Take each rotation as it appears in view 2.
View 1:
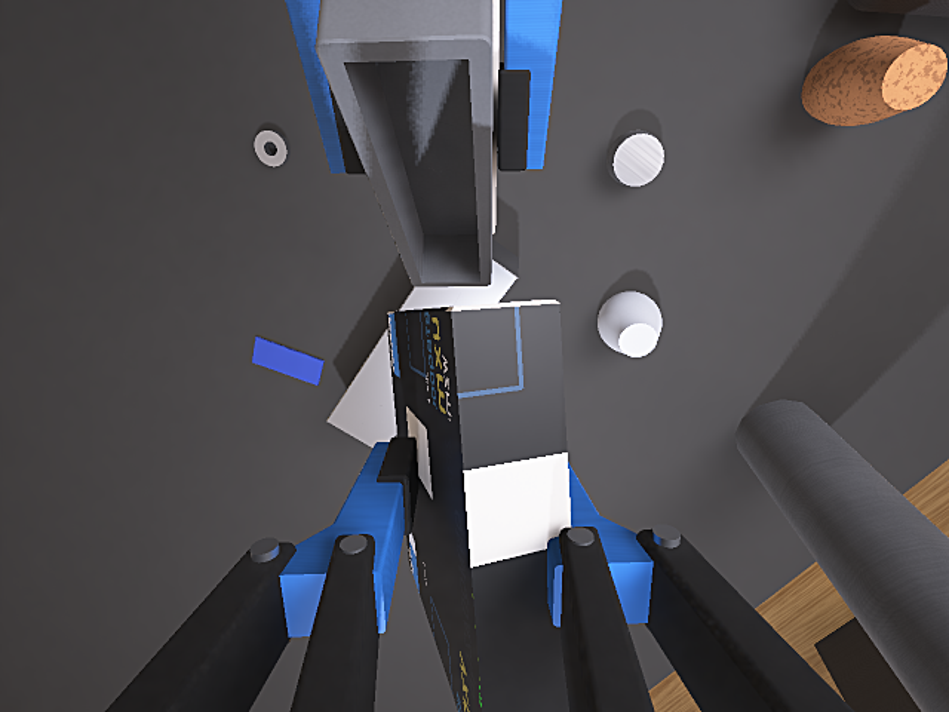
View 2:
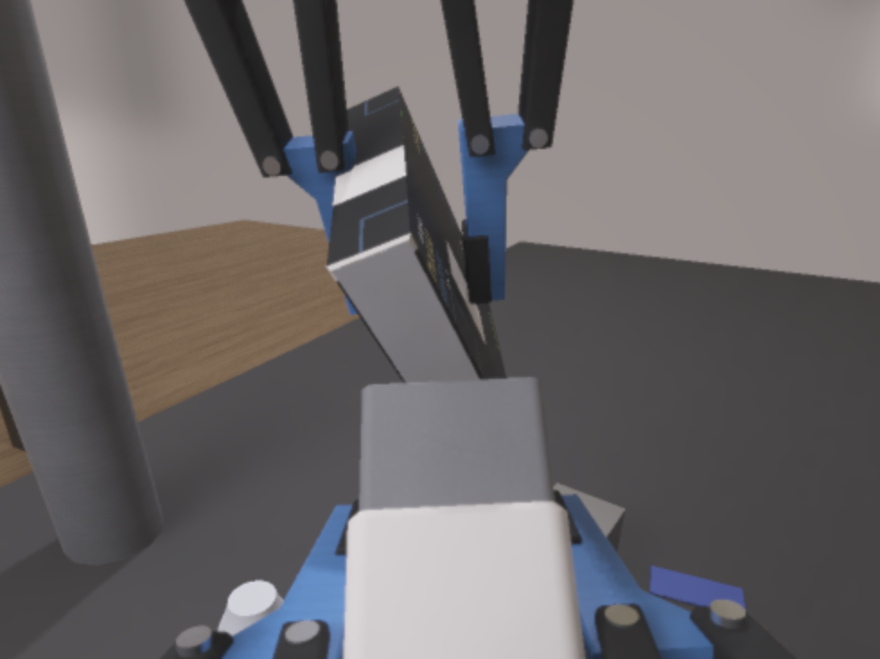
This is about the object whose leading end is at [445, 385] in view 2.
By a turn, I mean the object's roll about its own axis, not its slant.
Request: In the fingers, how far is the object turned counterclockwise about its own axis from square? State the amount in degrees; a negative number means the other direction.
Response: 16
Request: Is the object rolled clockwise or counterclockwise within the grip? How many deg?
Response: 16 degrees counterclockwise
